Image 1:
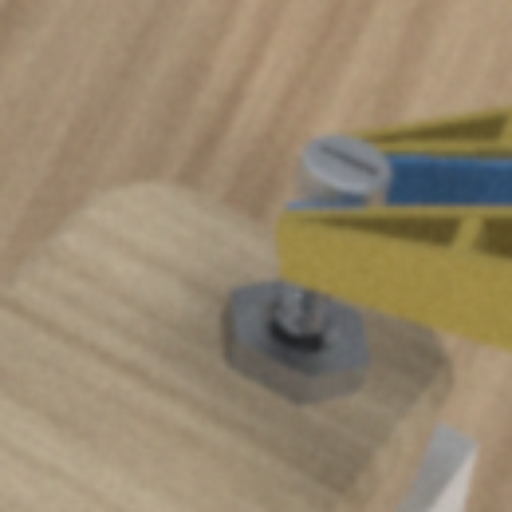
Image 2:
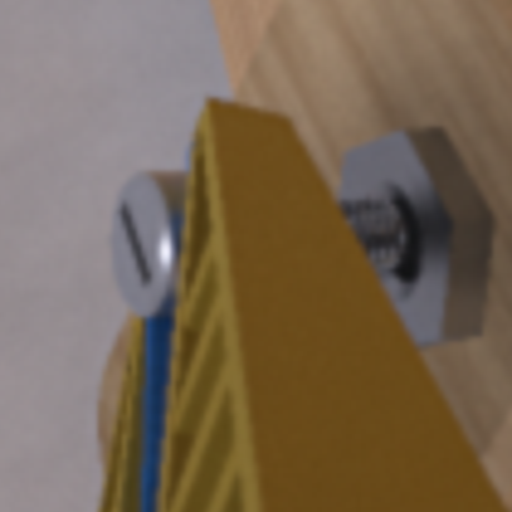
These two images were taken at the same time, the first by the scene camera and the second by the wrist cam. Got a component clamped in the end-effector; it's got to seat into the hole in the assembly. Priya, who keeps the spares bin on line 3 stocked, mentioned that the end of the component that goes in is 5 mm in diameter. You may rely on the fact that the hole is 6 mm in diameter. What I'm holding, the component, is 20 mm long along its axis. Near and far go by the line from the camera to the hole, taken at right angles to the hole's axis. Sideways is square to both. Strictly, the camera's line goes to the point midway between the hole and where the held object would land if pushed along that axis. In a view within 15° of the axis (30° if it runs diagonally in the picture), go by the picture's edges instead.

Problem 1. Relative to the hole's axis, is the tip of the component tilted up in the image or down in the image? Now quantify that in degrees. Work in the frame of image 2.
down, 2°
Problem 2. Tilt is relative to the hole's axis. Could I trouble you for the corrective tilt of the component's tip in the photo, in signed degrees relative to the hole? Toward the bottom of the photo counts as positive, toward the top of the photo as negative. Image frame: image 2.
-2°
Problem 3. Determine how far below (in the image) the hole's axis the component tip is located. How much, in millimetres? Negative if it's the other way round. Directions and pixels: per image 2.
-0.6
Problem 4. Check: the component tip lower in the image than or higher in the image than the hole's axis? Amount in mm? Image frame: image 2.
higher, 0.6 mm
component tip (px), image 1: (299, 320)
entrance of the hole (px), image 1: (300, 326)
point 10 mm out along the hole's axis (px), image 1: (328, 250)
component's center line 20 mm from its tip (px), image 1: (347, 163)
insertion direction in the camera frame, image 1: [-0.27, 0.85, 0.46]
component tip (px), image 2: (387, 232)
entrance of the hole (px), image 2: (389, 241)
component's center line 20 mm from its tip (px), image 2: (140, 243)
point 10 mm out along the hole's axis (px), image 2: (273, 251)
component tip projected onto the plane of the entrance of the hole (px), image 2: (390, 232)
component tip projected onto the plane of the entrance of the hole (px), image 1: (298, 322)
